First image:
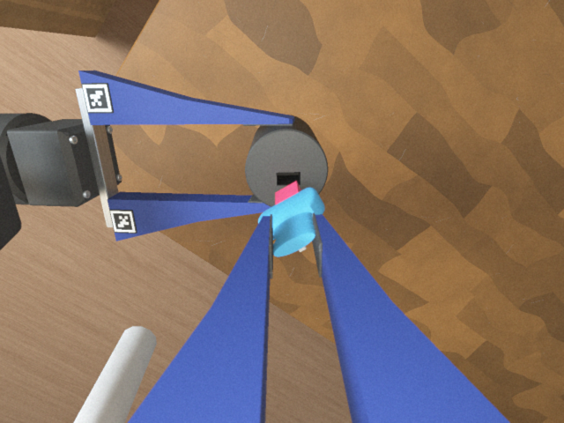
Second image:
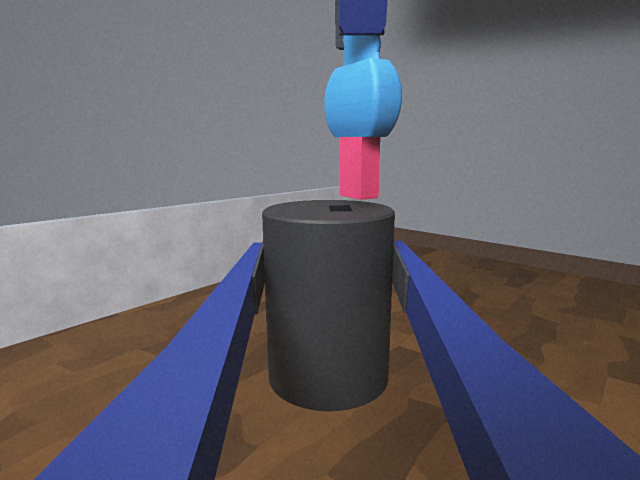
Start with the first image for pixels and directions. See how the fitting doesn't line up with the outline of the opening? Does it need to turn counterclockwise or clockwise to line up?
clockwise

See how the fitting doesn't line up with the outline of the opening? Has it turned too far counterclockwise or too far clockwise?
counterclockwise

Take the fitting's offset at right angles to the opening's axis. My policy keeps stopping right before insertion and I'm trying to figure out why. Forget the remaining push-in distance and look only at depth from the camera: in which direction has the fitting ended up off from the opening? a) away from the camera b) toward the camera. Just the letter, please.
a

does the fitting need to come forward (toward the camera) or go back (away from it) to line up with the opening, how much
forward, 6.4 mm

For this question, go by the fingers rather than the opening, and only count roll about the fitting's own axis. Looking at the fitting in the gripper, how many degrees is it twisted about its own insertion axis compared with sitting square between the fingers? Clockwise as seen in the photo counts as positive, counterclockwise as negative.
-28.8°
